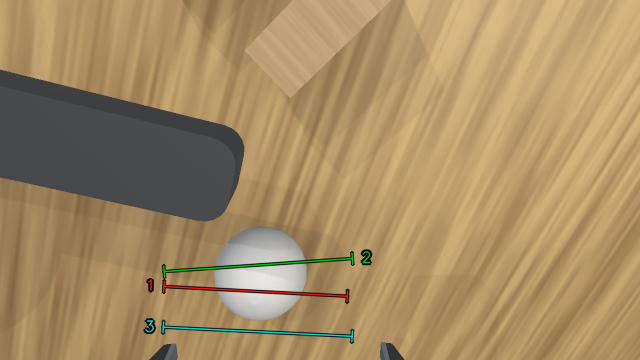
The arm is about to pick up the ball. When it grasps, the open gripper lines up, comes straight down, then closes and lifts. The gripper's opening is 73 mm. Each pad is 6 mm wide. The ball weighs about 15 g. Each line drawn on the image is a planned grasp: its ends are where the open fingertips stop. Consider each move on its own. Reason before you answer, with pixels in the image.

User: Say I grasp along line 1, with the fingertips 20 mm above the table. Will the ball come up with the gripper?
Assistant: Open fingertips: [163, 286] and [347, 296]
Way in: clear.
The fingers overlap it by 15 mm from their tips.
Width at the pads: 33 mm
Once gripped, the pads press on it about 20° from head-on.
Weight: about 15 g
Center of mass: [261, 272], 7 mm horizontally from the middle of where it's gripped
The pads can hold that.
Answer: Yes

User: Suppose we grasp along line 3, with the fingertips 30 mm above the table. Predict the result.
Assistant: Open fingertips: [163, 327] and [352, 336]
Way in: clear.
Between the pads: nothing. They close 2 mm to the side of it.
Answer: The fingers miss it, and close on air.
